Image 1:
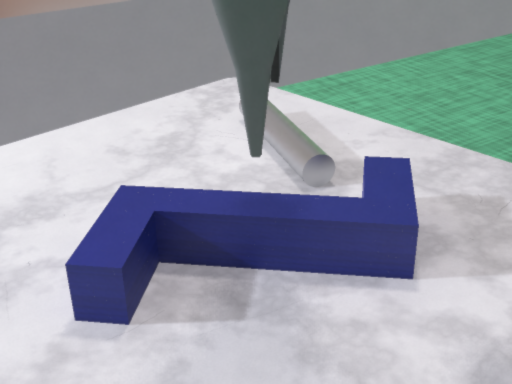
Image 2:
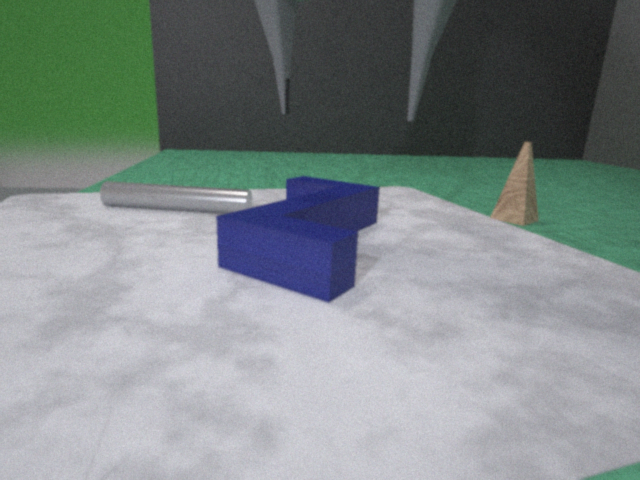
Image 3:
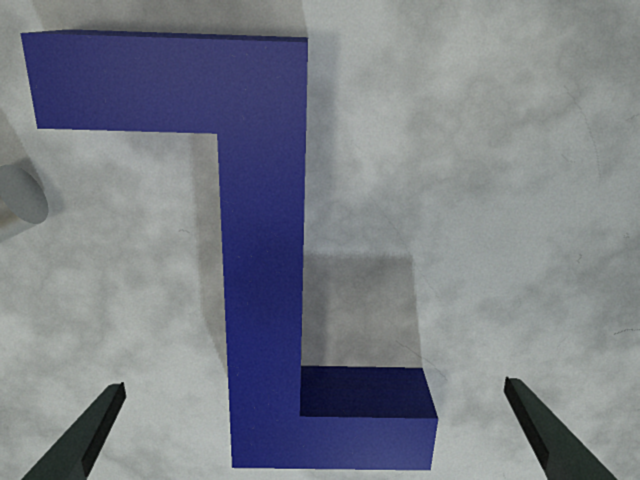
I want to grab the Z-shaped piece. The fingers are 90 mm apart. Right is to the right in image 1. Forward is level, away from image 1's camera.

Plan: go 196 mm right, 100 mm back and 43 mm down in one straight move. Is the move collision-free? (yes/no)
yes
